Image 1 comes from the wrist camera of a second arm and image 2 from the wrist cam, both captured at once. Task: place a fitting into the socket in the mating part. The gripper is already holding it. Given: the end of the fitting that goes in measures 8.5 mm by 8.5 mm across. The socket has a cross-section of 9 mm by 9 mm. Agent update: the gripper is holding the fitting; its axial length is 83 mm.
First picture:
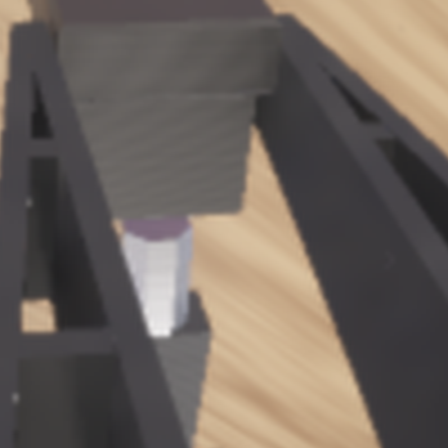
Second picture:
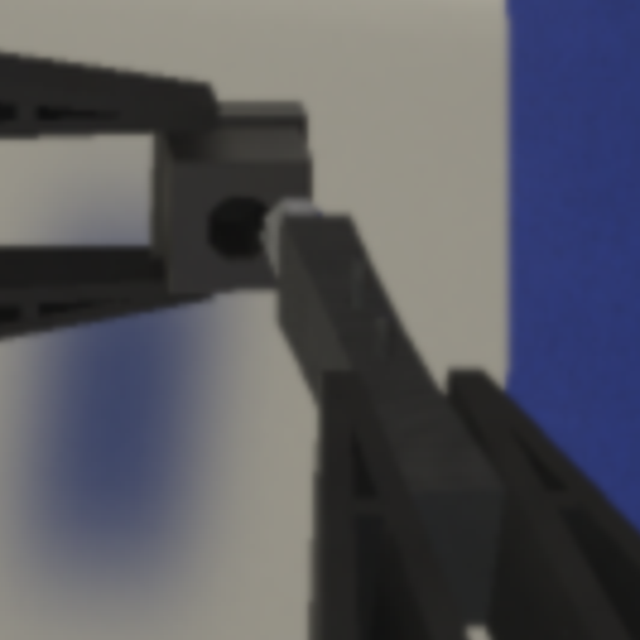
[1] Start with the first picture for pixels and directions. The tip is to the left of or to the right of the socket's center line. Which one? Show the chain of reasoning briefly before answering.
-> Tip at [156, 221], socket at [136, 172]
Gap along the axis ≈ 10.8 mm
Pushed straight in, it lands at [163, 144]
Its miss has a component of 24.8 px right
Scale that way ≈ 8.77 px/mm
Offset = 24.8 / 8.77 = 2.8 mm
Answer: Right

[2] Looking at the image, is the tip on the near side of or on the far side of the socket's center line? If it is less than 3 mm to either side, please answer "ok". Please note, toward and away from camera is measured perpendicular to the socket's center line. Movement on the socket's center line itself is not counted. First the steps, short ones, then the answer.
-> The first picture: tip at [156, 221], socket at [136, 172]
The second picture: tip at [294, 228], socket at [241, 228]
Let g be the gap along the axis, d the offset away from the first picture's camera, and s the offset to the right in the first picture
s ≈ 2.8 mm
In the first picture it looks 5.7 mm out along the axis: 0.85 g - 0.53 d + 0.01 s = 5.7
In the second picture it looks 6.8 mm across the axis (right is positive): 1.0 d + 0.06 s = 6.8
Solving: g = 10.8 mm, d = 6.6 mm
Answer: Far side
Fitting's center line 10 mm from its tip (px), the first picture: [152, 287]
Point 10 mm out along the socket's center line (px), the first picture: [129, 245]
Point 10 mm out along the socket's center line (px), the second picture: [249, 256]
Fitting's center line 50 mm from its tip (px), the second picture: [371, 393]
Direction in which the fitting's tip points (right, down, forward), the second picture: [-0.03, -0.34, 0.94]
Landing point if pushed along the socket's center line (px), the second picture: [283, 199]
